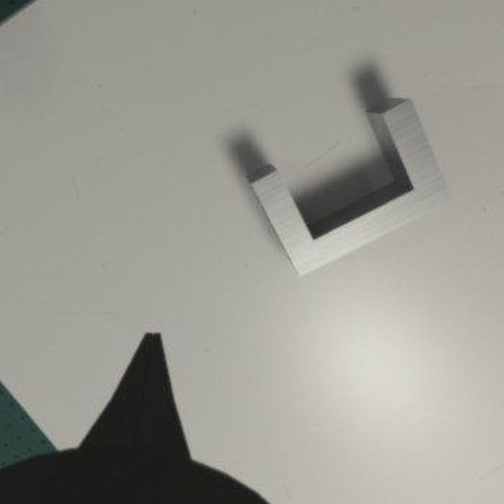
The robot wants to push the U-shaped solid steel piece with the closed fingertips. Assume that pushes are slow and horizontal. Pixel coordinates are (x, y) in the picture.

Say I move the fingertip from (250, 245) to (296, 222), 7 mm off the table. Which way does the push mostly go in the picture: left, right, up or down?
right

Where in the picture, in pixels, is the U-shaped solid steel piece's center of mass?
(350, 199)

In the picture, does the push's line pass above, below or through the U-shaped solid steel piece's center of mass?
Through it

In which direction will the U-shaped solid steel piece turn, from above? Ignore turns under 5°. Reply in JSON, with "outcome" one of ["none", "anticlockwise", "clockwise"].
{"outcome": "none"}
